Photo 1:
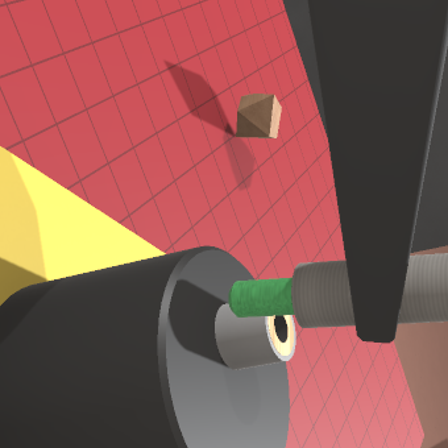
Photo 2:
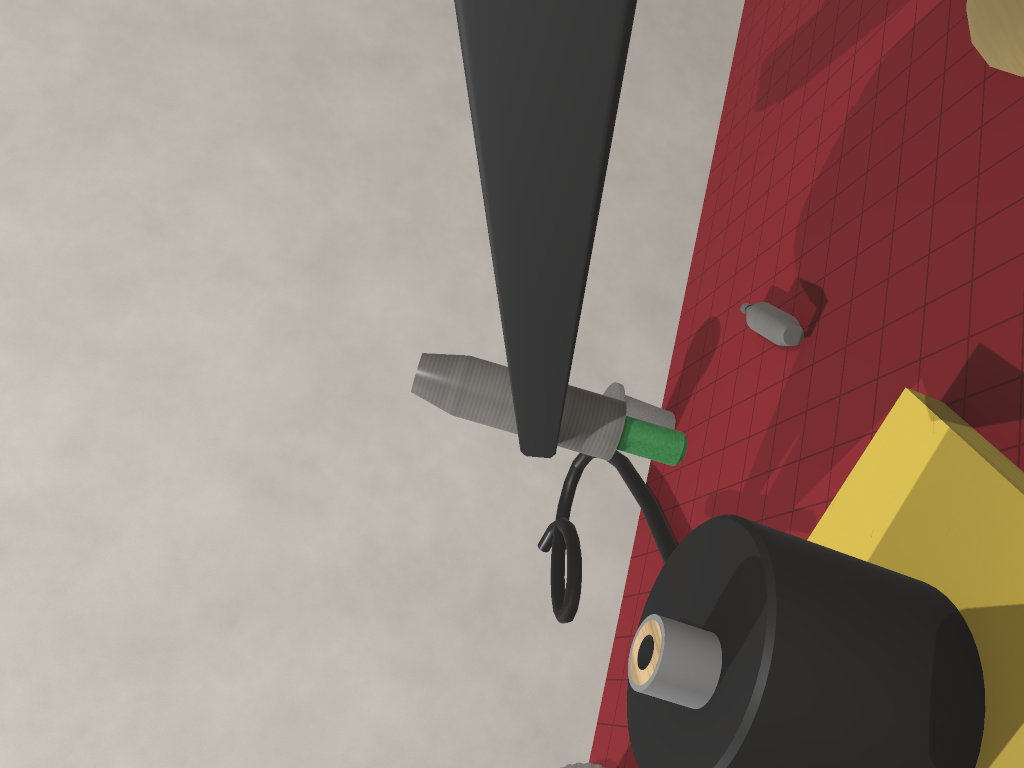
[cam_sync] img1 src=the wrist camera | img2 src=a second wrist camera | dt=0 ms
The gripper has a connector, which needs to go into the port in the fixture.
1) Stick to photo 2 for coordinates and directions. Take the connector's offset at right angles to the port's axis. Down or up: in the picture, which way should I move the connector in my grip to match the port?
down

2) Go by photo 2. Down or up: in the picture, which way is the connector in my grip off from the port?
up

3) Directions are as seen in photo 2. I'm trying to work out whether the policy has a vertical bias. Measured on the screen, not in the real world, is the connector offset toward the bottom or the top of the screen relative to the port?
Top

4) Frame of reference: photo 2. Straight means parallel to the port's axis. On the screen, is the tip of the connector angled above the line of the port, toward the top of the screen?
Yes

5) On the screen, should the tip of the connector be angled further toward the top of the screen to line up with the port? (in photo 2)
No

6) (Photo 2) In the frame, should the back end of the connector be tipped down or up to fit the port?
up

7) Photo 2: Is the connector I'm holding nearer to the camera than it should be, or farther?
It's nearer than it should be.

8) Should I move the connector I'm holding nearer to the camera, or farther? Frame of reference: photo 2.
I should move it farther.

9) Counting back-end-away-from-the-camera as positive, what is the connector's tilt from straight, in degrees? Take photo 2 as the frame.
8 degrees

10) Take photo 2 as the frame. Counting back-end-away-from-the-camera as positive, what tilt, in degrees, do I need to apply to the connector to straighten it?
-8 degrees

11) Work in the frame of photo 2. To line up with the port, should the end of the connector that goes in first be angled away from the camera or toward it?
away
